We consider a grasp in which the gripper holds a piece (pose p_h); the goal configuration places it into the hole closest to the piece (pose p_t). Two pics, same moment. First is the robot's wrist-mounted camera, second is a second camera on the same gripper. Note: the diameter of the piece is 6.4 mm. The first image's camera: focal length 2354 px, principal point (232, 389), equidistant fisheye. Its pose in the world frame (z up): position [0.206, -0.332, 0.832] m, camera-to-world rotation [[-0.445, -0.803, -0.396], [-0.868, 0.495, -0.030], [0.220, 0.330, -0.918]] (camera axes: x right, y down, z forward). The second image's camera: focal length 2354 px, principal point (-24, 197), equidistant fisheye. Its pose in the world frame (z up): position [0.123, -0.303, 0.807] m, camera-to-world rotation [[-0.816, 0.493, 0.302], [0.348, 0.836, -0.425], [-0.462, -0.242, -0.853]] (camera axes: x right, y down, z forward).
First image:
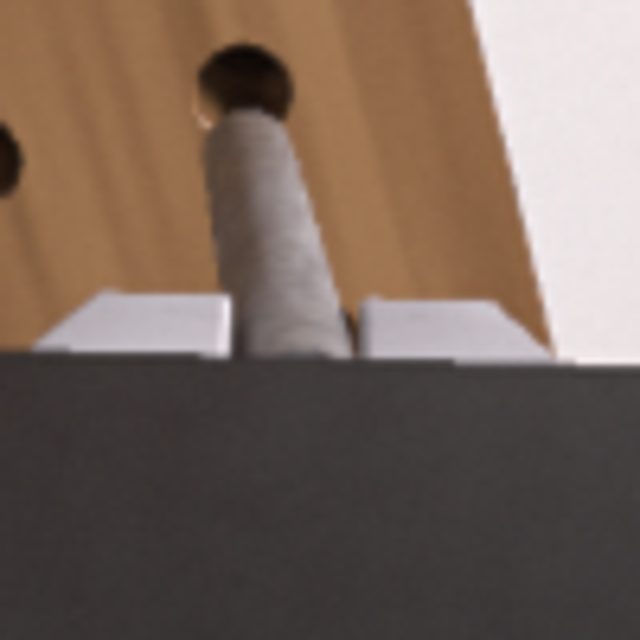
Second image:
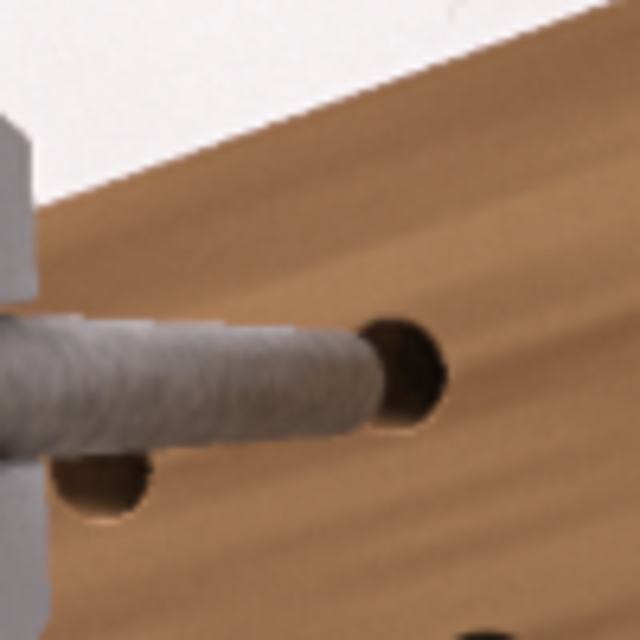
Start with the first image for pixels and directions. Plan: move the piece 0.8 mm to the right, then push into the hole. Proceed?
No. That move goes the wrong way. Tilt the piece's tail end 4 degrees to the left and 5 degrees further from the camera, pivoting on its tip. Shift the piece 0.8 mm to the left. Then push it straight in.
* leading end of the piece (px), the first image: (247, 155)
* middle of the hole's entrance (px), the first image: (242, 92)
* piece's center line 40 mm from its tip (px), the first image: (283, 324)
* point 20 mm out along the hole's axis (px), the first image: (233, 175)
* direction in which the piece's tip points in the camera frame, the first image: [-0.04, -0.33, 0.94]
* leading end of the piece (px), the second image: (333, 383)
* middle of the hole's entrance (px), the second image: (391, 375)
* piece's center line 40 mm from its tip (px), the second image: (29, 387)
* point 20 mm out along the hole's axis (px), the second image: (311, 403)
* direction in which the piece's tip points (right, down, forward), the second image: [0.48, 0.07, 0.88]
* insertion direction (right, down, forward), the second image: [0.40, -0.01, 0.92]
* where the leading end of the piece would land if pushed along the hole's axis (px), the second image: (392, 364)
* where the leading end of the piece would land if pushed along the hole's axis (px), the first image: (252, 93)
